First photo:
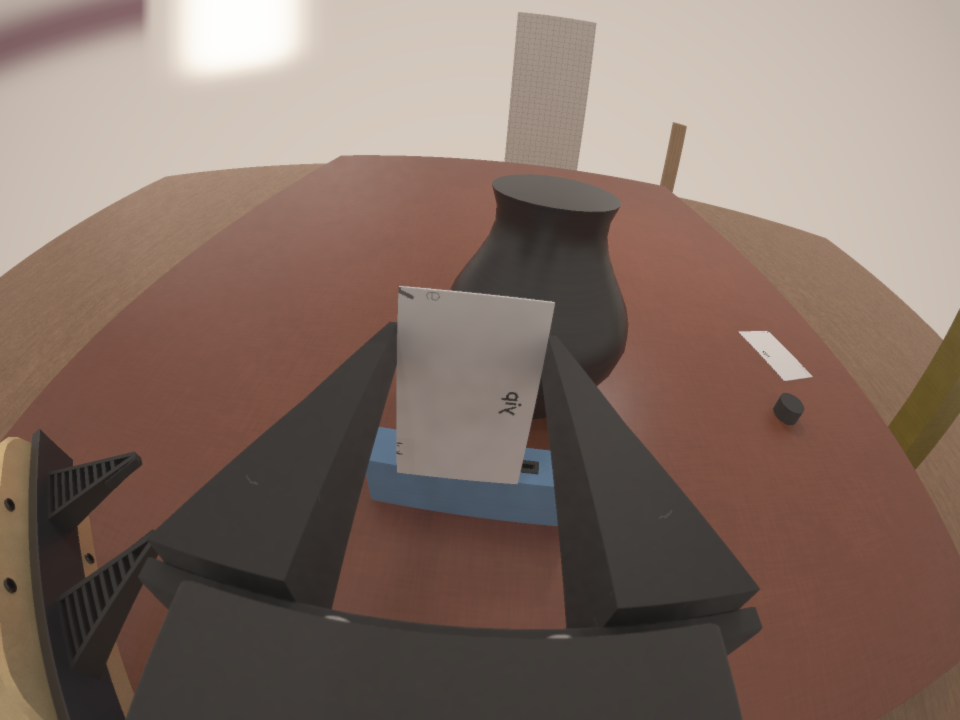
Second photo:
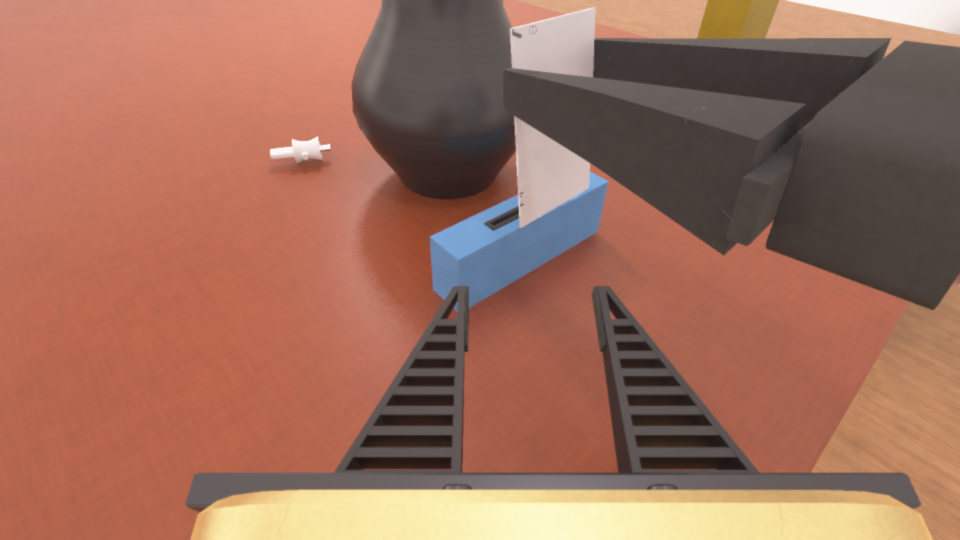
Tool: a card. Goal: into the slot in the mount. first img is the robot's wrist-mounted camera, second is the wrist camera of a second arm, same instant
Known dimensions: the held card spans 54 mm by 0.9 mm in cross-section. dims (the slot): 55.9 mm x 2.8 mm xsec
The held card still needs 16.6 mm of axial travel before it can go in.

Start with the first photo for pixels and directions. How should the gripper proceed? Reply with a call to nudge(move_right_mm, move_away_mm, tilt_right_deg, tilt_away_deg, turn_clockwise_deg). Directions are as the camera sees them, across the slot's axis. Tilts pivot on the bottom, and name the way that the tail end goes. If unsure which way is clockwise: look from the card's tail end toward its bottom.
nudge(10.0, 25.4, -1, -10, 5)
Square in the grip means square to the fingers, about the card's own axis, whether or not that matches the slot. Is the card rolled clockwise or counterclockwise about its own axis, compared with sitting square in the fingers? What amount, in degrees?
0 degrees
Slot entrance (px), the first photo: (480, 459)
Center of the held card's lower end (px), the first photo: (457, 478)
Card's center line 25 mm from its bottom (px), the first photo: (461, 435)
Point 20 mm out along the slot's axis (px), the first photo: (483, 434)
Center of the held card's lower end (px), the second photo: (556, 206)
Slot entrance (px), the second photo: (529, 205)
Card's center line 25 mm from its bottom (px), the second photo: (556, 159)
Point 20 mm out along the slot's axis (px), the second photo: (532, 174)
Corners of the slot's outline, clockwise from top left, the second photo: (490, 222), (562, 187), (565, 189), (493, 225)
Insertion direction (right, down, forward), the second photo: [-0.02, 0.75, 0.66]
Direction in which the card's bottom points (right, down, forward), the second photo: [0.08, 0.84, 0.54]
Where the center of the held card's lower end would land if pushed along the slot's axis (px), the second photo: (552, 233)
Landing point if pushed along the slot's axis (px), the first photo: (456, 499)
